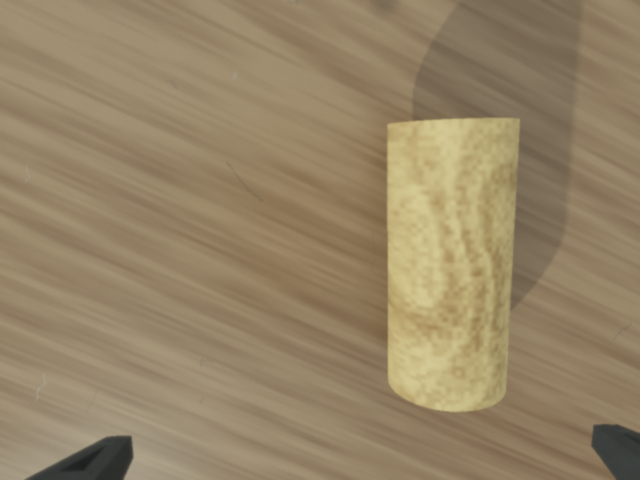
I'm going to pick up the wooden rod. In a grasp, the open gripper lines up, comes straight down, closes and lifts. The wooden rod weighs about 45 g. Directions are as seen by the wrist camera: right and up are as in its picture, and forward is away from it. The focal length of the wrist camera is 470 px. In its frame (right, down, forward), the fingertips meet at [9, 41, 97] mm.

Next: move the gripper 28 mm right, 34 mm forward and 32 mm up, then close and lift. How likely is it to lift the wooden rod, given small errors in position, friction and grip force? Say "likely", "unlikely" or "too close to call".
too close to call
